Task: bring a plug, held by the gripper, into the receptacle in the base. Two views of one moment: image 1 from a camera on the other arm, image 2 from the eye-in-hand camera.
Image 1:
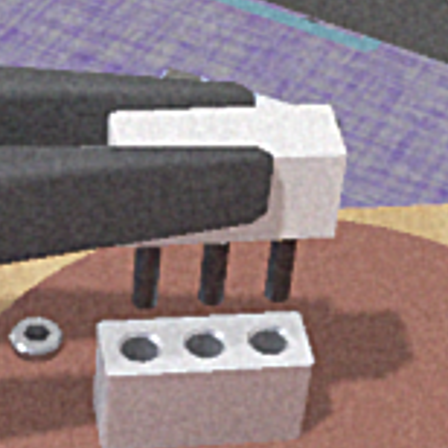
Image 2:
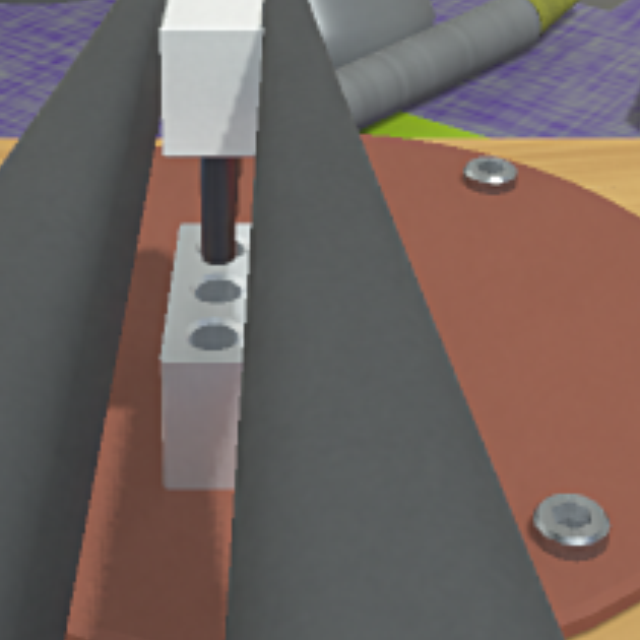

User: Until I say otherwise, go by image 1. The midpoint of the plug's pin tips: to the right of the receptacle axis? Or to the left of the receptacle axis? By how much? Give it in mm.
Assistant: 0 mm

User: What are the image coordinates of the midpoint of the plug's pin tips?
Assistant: x=210, y=297

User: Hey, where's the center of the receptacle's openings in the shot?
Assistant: x=205, y=343

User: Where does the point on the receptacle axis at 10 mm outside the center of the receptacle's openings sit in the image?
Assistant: x=212, y=282

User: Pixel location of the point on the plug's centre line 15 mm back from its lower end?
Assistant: x=221, y=200

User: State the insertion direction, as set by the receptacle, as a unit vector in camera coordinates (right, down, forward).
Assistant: [-0.08, 0.71, 0.70]

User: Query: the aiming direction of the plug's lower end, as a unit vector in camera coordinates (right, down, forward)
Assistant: [-0.07, 0.71, 0.70]

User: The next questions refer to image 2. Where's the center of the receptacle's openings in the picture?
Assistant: x=218, y=287

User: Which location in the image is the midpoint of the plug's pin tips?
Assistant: x=222, y=213

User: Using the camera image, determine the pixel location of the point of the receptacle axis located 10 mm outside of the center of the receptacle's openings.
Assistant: x=217, y=195

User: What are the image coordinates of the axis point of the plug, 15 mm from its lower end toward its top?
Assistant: x=220, y=70

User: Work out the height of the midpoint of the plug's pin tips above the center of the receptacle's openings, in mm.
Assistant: 8

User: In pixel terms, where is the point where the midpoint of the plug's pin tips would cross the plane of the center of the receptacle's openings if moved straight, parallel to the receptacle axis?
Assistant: x=223, y=288

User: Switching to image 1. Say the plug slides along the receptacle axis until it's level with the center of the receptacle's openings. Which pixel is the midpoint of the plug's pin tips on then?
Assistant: x=205, y=346

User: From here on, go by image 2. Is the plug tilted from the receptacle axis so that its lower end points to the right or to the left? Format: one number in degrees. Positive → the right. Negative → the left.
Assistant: 0
